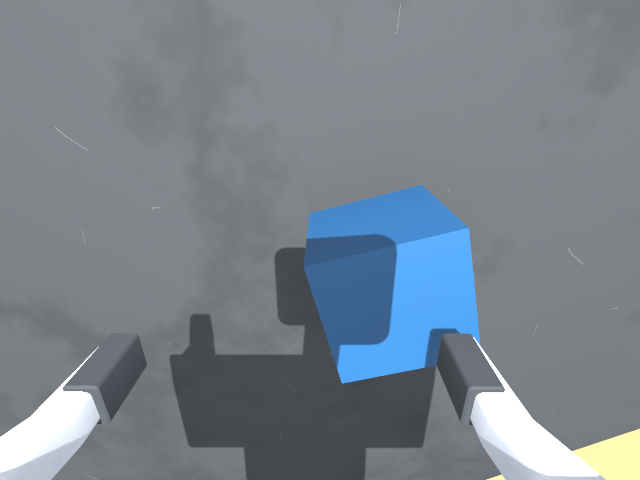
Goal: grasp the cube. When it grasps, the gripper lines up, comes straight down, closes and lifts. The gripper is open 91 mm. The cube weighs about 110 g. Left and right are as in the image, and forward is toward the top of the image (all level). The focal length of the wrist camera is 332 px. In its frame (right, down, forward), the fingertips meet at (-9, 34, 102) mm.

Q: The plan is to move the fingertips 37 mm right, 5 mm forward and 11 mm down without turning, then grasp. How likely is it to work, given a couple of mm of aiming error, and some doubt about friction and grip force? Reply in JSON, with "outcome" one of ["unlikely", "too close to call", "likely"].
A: {"outcome": "too close to call"}
